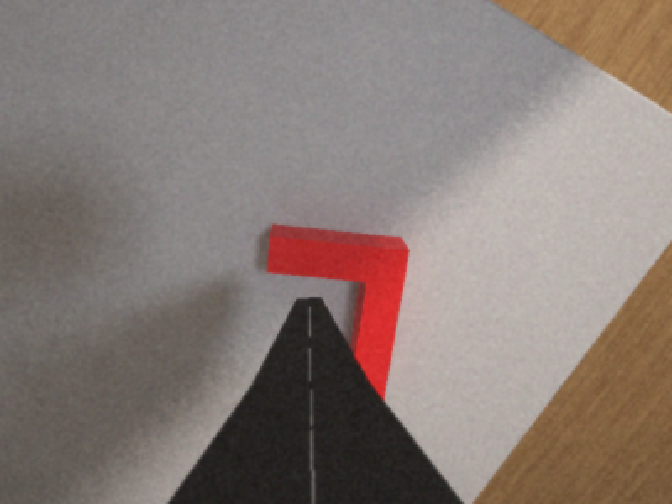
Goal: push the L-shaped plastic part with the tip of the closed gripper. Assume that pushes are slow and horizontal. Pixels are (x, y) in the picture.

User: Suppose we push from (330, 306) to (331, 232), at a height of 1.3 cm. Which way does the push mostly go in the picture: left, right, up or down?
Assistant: up

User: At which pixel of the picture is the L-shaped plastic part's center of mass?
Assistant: (354, 294)

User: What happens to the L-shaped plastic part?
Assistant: It slides, and turns clockwise by about 10° (seen from above).
